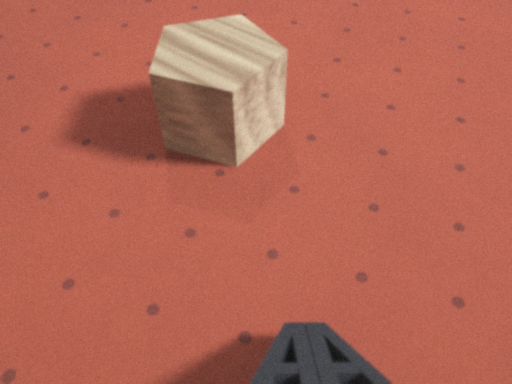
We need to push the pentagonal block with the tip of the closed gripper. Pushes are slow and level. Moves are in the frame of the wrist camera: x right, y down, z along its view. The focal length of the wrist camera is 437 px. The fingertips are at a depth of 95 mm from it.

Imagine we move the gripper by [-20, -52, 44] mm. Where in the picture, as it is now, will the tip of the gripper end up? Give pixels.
[227, 131]

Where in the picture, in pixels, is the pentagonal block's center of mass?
[218, 89]

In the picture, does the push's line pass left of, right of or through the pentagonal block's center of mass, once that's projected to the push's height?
Through it

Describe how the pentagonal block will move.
It slides along with almost no turn.
